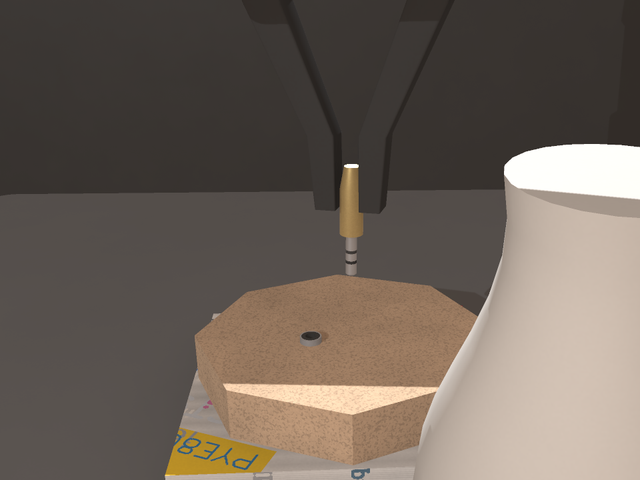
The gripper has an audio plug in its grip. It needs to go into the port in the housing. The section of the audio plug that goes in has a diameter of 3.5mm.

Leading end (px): [351, 274]
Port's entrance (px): [310, 335]
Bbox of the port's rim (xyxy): [305, 333, 315, 338]
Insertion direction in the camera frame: [0.03, 0.94, 0.33]
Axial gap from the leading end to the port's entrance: 29.9 mm
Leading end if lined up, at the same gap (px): [307, 257]
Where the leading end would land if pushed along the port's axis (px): [352, 357]
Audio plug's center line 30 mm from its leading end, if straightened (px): [349, 183]

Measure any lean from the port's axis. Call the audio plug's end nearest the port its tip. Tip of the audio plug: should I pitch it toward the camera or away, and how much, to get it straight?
Toward, 2°

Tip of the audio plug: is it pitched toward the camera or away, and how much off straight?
Away, 2°

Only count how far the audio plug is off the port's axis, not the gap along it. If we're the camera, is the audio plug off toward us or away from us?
toward us

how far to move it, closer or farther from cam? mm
farther, 16.3 mm

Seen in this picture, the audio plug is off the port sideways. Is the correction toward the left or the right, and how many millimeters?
Toward the left, 14.2 mm

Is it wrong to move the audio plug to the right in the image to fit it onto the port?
Yes
